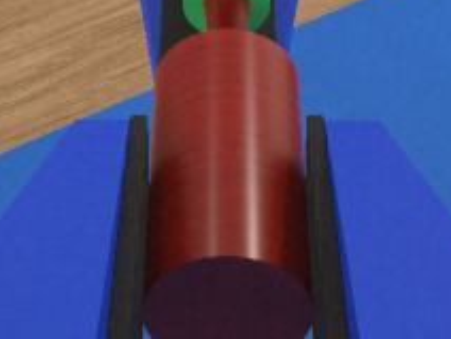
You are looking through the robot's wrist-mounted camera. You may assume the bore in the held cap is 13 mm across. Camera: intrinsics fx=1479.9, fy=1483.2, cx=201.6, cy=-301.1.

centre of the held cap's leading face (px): (226, 81)
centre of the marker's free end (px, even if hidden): (226, 55)
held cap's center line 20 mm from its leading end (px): (227, 225)
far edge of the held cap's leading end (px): (227, 134)
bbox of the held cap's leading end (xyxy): [155, 27, 298, 133]
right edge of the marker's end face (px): (242, 55)
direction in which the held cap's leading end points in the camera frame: [0.01, -0.49, 0.87]
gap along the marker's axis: 4.2 mm
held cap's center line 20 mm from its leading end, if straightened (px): (227, 225)
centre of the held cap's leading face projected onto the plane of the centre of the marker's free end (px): (226, 55)
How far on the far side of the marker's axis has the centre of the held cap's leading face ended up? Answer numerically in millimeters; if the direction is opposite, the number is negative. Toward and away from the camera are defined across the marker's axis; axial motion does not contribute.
0.0
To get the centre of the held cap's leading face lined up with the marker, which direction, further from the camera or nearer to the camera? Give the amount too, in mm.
0.0 mm
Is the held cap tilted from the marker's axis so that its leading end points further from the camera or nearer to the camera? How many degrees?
0 degrees
